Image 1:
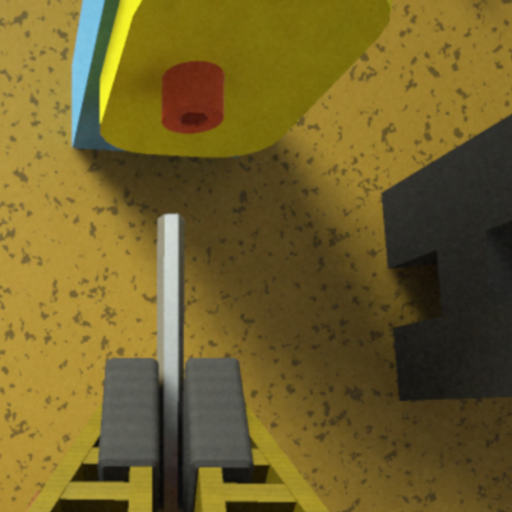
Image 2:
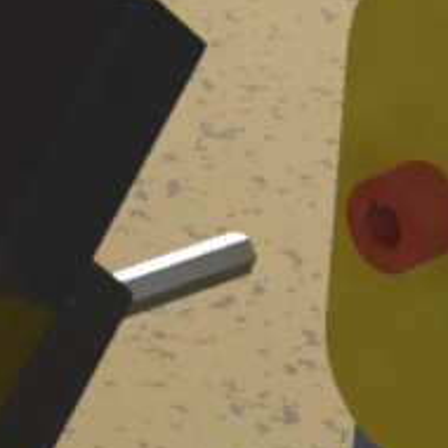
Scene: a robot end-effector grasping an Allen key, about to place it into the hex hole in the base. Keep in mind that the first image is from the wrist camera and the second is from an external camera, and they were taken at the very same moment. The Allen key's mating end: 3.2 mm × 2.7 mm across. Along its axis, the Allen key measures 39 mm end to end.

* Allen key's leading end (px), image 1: (170, 217)
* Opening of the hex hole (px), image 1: (192, 120)
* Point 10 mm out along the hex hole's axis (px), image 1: (191, 207)
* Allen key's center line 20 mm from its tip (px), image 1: (170, 388)
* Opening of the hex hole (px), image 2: (382, 226)
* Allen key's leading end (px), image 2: (243, 252)
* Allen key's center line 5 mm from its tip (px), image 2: (192, 270)
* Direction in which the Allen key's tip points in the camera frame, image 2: [0.73, -0.19, 0.66]
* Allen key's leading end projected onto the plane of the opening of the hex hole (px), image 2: (356, 205)
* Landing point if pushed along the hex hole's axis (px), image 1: (171, 116)
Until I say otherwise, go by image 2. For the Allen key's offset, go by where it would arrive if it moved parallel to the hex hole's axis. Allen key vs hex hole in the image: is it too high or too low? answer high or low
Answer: high
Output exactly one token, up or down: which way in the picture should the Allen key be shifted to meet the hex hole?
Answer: down
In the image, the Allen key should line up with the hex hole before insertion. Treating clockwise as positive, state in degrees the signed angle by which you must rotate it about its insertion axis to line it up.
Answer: +12°
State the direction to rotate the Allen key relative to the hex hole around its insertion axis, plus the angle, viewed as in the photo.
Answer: clockwise, 12°
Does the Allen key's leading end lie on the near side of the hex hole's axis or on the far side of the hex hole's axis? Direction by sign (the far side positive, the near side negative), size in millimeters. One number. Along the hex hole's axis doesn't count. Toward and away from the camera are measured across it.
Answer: 1.6
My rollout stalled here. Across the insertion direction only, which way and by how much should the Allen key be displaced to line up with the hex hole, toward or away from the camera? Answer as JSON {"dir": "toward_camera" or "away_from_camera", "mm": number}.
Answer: {"dir": "toward_camera", "mm": 1.6}
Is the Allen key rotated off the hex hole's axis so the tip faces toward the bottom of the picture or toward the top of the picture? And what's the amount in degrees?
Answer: 3° down
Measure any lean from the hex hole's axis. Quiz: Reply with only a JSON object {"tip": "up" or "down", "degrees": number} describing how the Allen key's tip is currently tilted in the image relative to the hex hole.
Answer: {"tip": "down", "degrees": 3}
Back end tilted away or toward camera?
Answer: toward
